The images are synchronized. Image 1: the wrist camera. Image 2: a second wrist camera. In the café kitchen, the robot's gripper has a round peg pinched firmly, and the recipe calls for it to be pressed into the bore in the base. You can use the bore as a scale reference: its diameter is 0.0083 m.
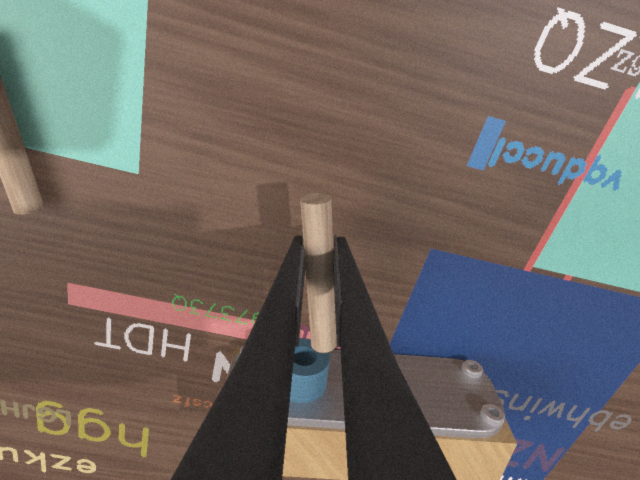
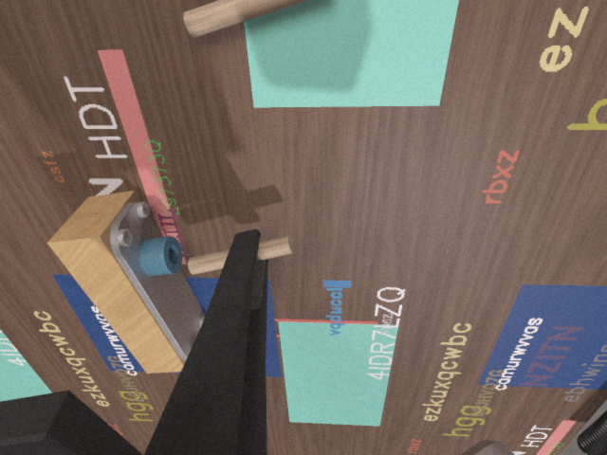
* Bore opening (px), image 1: [303, 355]
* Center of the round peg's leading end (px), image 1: [323, 343]
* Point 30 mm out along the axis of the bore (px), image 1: [312, 272]
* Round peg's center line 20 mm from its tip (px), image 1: [320, 286]
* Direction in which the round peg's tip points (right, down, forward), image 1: [0.05, 0.89, 0.46]
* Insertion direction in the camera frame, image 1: [-0.10, 0.88, 0.46]
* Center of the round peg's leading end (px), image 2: [192, 266]
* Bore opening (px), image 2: [173, 254]
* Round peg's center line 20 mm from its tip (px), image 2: [234, 256]
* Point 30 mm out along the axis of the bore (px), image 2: [239, 247]
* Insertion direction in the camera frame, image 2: [-0.98, 0.11, 0.16]
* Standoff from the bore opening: 7.6 mm
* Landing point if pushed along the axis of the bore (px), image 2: [176, 267]
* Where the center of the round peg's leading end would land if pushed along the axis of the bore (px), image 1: [321, 363]
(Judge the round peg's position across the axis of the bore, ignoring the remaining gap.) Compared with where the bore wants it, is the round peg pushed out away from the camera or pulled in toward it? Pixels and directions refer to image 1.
Pulled in
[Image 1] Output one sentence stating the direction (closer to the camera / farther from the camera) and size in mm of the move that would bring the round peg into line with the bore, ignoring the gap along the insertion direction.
Move it 2.1 mm farther from the camera.
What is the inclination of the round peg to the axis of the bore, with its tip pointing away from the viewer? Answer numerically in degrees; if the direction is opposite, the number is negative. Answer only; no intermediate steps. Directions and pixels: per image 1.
+1
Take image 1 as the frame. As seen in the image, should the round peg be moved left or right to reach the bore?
Left
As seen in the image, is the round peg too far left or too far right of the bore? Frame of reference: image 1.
Too far right
